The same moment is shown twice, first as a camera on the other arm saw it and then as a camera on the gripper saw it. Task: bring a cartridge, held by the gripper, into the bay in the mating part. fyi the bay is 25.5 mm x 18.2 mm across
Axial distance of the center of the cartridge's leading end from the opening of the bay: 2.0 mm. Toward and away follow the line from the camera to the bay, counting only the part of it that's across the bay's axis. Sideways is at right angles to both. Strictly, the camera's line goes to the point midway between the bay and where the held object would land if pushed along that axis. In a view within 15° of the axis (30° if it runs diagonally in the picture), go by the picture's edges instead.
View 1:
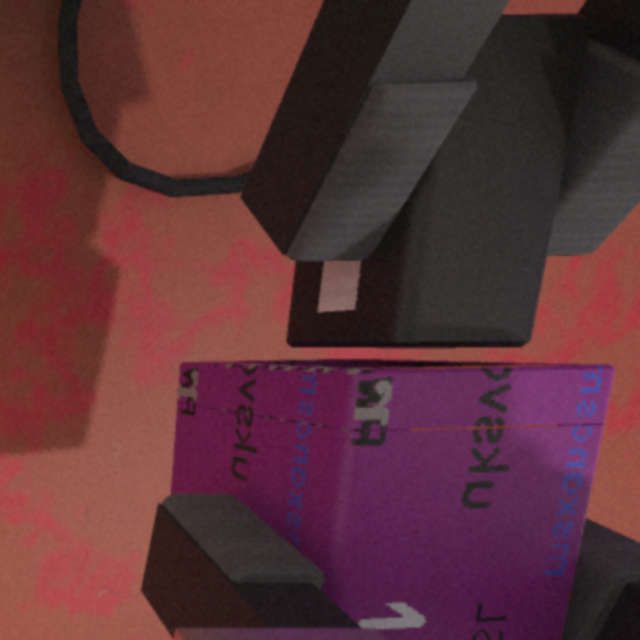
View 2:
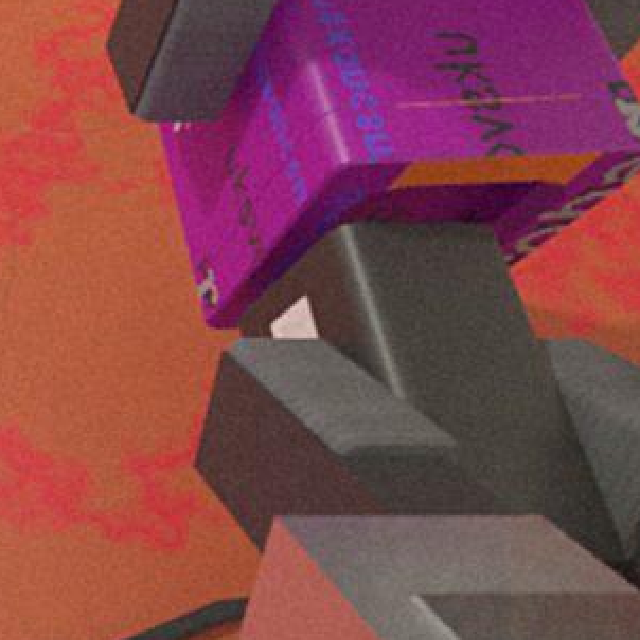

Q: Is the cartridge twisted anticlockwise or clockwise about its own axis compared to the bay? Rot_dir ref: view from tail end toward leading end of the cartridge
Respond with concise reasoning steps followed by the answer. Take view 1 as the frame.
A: Across its leading end, its midline runs from (336, 347) to (449, 347)
Matched to the bay, that would run from (339, 347) to (444, 347)
So it's rolled about 5° clockwise
So: clockwise

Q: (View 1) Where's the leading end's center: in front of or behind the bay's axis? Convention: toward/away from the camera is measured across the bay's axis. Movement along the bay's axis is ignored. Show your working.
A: View 1: leading end at (392, 347), bay at (356, 363)
View 2: leading end at (350, 274), bay at (397, 255)
Let g be the gap along the axis, d the offset away from view 1's camera, and s the offset to the right in view 1
s ≈ 3.8 mm
In view 1 it looks 2.2 mm out along the axis: 1.0 g + 0.03 d = 2.2
In view 2 it looks -4.8 mm across the axis (right is positive): -0.97 d - 0.24 s = -4.8
Solving: g = 2.1 mm, d = 4.0 mm
So: behind
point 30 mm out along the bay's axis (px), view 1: (385, 128)
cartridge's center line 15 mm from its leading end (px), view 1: (409, 234)
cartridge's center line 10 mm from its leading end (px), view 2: (375, 351)
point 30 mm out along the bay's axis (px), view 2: (486, 505)
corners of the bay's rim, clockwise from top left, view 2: (374, 196), (558, 188), (415, 302), (270, 307)
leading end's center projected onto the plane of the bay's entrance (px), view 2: (346, 259)
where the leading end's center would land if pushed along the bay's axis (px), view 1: (390, 362)

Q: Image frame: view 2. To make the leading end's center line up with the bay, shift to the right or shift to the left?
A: right
